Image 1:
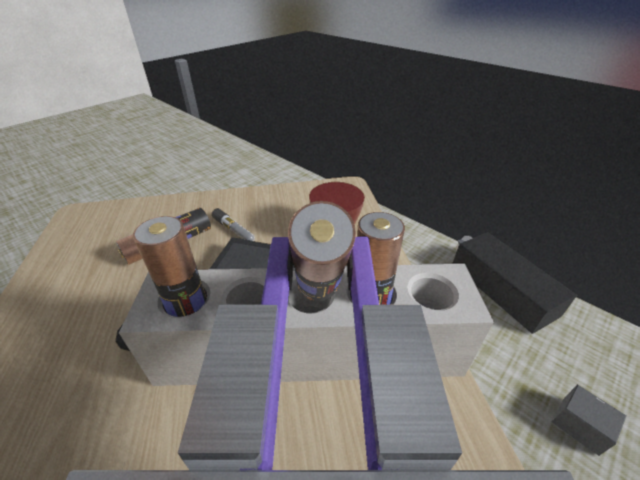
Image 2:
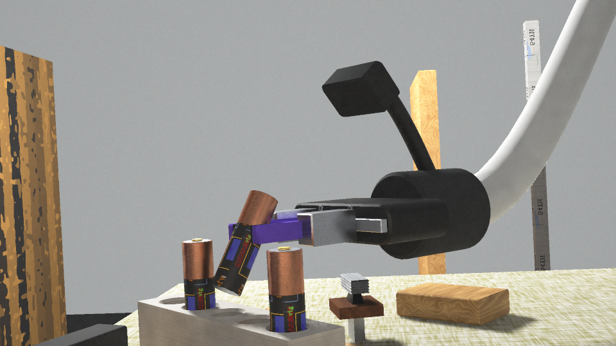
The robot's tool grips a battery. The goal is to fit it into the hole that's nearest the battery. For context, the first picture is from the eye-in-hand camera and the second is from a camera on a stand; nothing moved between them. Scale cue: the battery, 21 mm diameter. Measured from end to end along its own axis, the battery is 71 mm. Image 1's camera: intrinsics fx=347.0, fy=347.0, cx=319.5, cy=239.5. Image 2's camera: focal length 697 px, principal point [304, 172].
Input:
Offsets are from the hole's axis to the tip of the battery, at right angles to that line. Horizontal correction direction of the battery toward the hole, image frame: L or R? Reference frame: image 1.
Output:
L

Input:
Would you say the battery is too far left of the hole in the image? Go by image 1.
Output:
No

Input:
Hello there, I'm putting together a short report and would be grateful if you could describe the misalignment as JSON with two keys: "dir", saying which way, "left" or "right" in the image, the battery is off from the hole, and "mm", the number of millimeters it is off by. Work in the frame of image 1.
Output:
{"dir": "right", "mm": 4}

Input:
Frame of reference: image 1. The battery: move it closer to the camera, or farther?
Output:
Farther

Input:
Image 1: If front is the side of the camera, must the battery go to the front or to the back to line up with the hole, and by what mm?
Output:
To the back, 3 mm.

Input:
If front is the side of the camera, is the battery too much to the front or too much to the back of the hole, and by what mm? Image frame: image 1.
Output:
Too much to the front, 3 mm.

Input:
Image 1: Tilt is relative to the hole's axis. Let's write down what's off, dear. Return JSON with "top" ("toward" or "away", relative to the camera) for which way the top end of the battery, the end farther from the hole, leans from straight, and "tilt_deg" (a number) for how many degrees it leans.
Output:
{"top": "toward", "tilt_deg": 31}

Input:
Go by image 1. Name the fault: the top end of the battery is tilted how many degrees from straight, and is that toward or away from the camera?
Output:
31 degrees toward the camera

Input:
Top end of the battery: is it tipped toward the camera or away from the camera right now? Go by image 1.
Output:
toward
